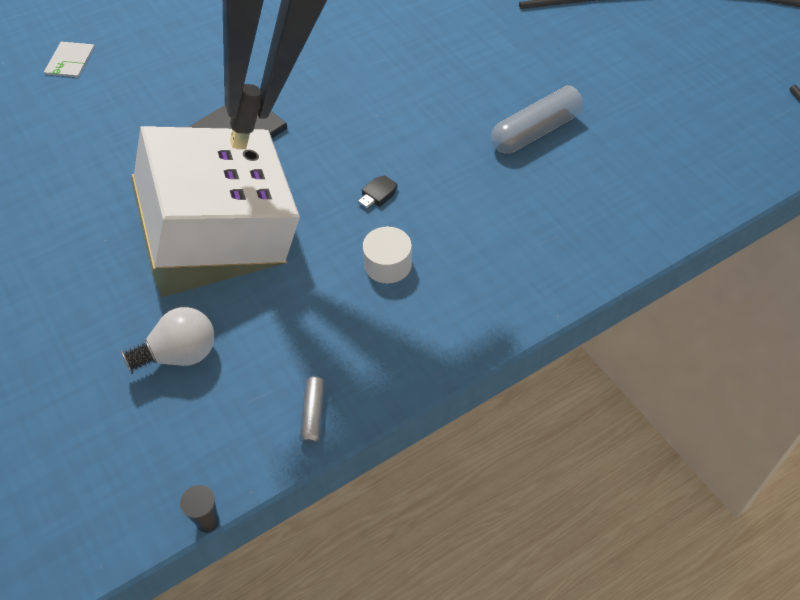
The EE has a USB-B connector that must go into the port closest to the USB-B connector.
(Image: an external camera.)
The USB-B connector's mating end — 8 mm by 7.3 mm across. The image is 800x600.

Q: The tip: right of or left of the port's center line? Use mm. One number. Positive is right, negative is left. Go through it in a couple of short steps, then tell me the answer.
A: Tip at [237, 144], port at [231, 174]
Gap along the axis ≈ 20.4 mm
Pushed straight in, it lands at [230, 173]
Its miss has a component of 0.6 px left
Scale that way ≈ 1.89 px/mm
Offset = 0.6 / 1.89 = 0.3 mm
=> -0.3
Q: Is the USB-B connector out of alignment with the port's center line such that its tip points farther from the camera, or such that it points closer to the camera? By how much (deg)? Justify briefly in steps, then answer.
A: If it were straight, the USB-B connector would be seen about 51° from end-on
It's seen about 50° from end-on
Its tail end leans 51 - 50 = 1° closer to the camera, so its tip points farther from the camera
=> farther, 1°
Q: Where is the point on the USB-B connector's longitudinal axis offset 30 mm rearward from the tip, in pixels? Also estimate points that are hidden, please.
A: [248, 99]
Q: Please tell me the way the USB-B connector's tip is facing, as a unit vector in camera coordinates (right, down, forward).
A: [-0.31, 0.63, 0.71]
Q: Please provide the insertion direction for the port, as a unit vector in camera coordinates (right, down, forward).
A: [-0.31, 0.63, 0.71]
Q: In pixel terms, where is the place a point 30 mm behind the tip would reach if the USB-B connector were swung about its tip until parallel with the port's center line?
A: [248, 99]
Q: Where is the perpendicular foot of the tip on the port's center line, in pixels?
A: [237, 145]
